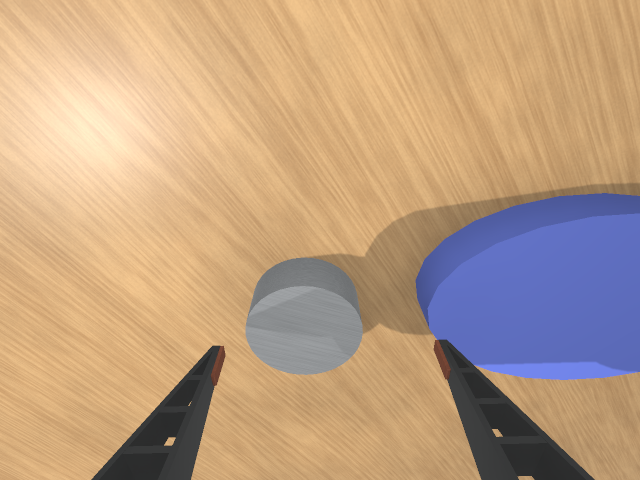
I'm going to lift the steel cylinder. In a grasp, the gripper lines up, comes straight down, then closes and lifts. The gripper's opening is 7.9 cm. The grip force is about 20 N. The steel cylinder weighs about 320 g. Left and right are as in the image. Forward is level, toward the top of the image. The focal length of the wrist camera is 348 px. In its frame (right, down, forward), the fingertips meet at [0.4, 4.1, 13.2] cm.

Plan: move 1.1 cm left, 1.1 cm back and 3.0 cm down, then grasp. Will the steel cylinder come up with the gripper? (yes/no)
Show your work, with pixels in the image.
Open fingertips: [218, 320] and [387, 315]
Their height above the table: 0.6 cm
Way in: clear.
The fingers overlap it by 1.5 cm from their tips.
Width at the pads: 4.8 cm
Once gripped, the pads press on it about 5° from head-on.
Weight: about 320 g
Center of mass: [304, 317], 0.4 cm horizontally from the middle of where it's gripped
The pads can hold that.
Answer: yes

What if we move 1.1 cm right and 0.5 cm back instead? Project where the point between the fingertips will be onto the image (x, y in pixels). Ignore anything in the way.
[357, 357]

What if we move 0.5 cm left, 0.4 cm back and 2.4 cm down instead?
[316, 313]
